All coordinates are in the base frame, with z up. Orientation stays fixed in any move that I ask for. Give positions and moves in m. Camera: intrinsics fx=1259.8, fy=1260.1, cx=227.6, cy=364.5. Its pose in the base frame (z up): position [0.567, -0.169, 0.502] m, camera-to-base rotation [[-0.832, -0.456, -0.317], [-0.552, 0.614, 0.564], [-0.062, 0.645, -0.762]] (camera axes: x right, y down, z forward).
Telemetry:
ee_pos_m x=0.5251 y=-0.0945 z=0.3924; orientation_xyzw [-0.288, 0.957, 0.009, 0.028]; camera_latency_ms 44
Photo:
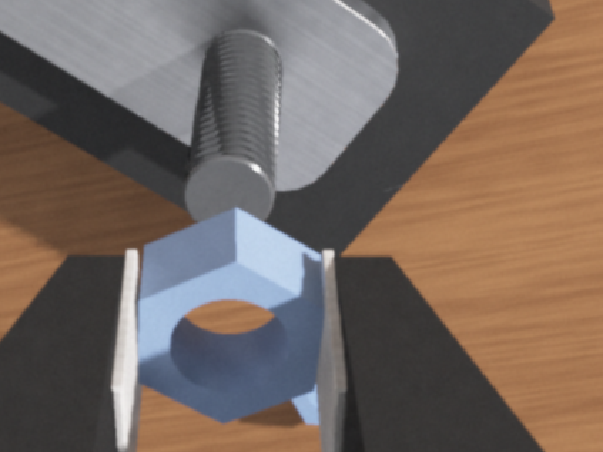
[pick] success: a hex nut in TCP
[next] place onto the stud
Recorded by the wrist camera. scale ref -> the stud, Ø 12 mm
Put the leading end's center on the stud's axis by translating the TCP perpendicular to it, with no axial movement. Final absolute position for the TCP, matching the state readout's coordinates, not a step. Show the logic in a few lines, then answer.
Now at x=0.5251 y=-0.0945 z=0.3924
Move by x=0.0002 y=0.0024 z=0.0000
x: 0.5251 + 0.0002 = 0.5253
y: -0.0945 + 0.0024 = -0.0921
z: 0.3924 + 0.0000 = 0.3924
=> x=0.5253 y=-0.0921 z=0.3924
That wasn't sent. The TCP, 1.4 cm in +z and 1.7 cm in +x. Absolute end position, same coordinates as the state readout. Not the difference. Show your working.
Now at x=0.5251 y=-0.0945 z=0.3924
Move by x=0.0170 y=0.0000 z=0.0140
x: 0.5251 + 0.0170 = 0.5421
y: -0.0945 + 0.0000 = -0.0945
z: 0.3924 + 0.0140 = 0.4064
=> x=0.5421 y=-0.0945 z=0.4064
